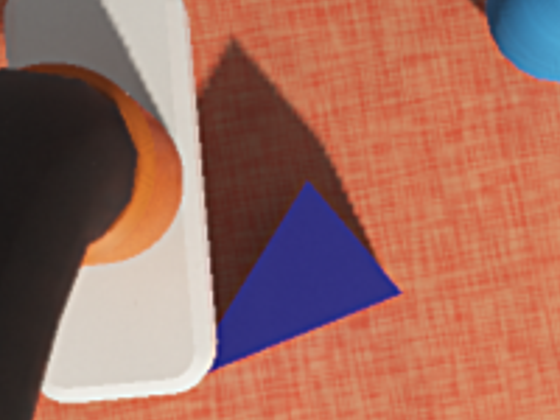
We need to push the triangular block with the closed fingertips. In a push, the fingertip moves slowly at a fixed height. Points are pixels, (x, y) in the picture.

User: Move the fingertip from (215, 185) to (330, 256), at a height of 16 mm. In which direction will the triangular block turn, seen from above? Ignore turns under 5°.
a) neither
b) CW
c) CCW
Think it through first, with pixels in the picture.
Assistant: In the picture, it goes mostly right.
The center of mass is at (297, 283).
The push's line passes above the center of mass.
Pushing right, above the center of mass, turns it clockwise.
Answer: b
